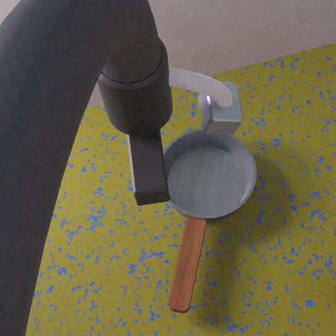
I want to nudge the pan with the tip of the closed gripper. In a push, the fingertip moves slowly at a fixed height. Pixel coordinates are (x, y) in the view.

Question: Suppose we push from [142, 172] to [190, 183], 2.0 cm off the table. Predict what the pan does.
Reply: It slides along with almost no turn.
